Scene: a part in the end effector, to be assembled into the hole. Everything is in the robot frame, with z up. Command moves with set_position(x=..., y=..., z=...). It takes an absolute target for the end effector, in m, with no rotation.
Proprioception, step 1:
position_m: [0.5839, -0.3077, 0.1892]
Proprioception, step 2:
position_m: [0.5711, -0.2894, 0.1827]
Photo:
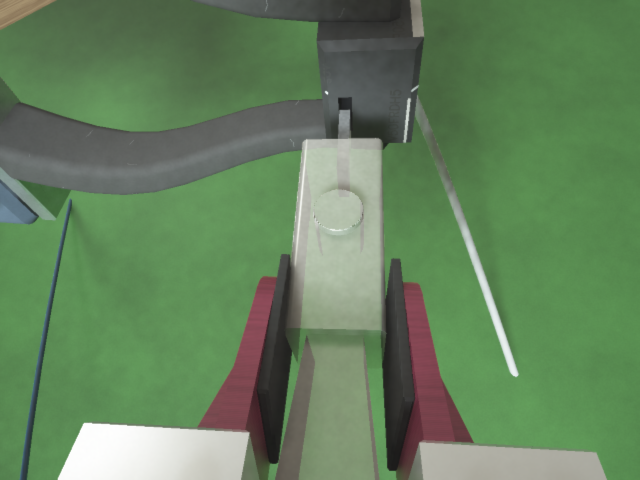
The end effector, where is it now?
[0.5711, -0.2894, 0.1827]
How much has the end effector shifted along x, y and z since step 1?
[-0.0128, 0.0183, -0.0065]
